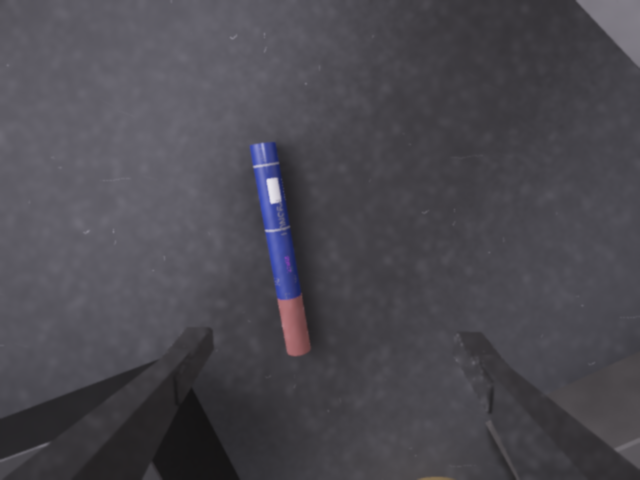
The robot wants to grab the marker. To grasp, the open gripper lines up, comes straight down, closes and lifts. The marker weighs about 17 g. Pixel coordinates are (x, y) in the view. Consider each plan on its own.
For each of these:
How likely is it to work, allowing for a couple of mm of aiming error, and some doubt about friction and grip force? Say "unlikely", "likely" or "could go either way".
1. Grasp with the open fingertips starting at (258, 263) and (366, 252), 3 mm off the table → likely
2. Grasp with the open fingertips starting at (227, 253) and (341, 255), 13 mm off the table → unlikely
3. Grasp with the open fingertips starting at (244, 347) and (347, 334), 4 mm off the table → likely
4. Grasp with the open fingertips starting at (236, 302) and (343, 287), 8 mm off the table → likely
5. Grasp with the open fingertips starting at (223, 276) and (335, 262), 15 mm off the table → unlikely
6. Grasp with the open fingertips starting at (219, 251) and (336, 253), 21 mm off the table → unlikely
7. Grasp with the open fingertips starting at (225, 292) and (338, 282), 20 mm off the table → unlikely
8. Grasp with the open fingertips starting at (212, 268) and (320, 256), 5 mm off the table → likely
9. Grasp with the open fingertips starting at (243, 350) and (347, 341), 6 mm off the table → likely
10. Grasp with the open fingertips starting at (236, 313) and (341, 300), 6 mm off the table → likely
